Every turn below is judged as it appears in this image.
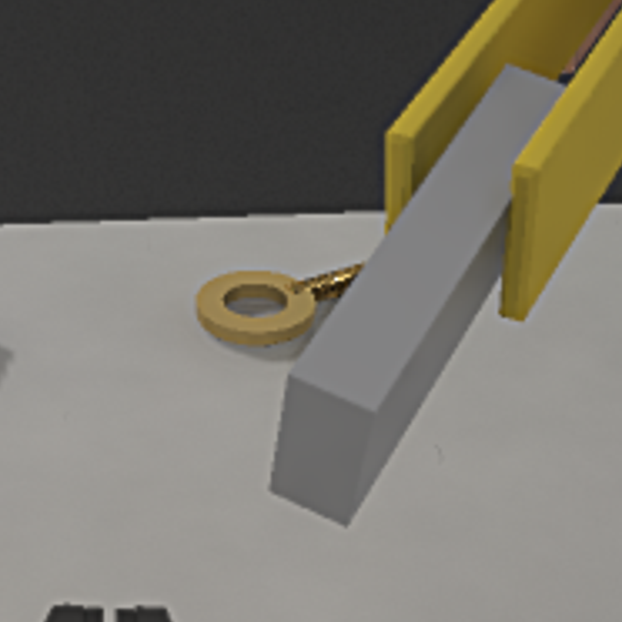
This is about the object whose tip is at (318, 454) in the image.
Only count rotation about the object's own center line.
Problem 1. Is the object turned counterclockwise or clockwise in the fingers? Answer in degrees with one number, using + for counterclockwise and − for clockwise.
-10
